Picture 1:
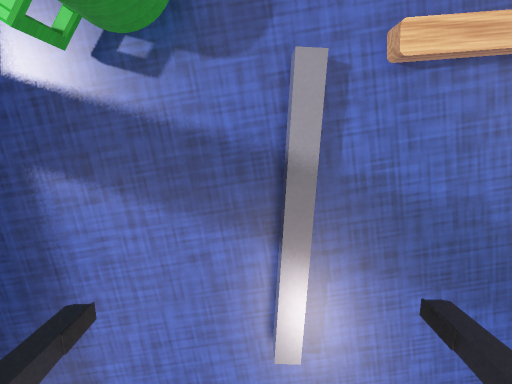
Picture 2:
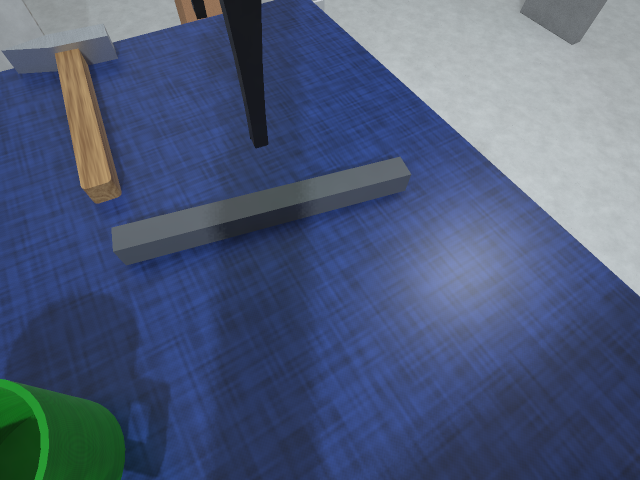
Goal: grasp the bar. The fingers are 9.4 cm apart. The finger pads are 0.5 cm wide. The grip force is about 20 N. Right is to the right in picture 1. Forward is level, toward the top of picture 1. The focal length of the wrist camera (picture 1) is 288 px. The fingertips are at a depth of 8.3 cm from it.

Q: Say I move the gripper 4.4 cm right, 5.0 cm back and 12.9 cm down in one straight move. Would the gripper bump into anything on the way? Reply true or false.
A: false

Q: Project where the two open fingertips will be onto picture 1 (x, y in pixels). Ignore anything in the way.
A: [252, 268] and [375, 267]

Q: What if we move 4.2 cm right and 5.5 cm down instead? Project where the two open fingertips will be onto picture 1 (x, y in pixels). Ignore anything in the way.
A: [245, 241] and [442, 239]

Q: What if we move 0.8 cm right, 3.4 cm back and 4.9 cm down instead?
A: [175, 313] and [371, 311]
